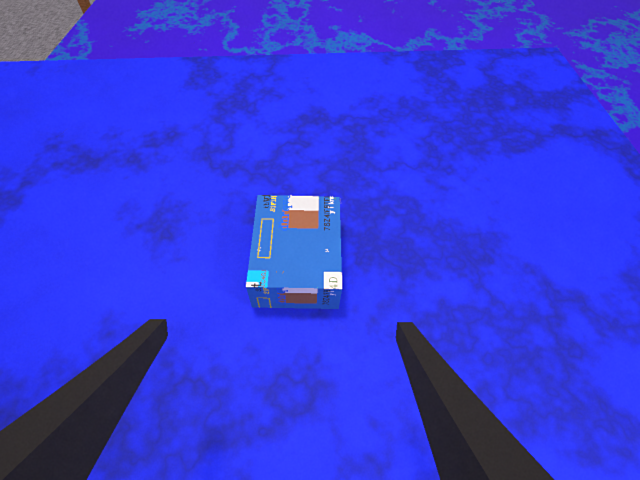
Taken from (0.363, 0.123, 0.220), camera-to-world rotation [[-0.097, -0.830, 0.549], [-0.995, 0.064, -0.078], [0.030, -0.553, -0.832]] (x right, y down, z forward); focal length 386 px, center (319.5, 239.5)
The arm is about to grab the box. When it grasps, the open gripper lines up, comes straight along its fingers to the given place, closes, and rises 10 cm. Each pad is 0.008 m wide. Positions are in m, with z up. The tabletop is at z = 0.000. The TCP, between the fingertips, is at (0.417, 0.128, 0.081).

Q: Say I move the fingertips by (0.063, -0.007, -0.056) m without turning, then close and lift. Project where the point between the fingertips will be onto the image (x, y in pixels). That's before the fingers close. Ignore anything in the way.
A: (295, 259)

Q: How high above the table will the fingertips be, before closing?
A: 0.025 m

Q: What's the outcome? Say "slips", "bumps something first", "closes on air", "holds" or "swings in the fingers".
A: holds
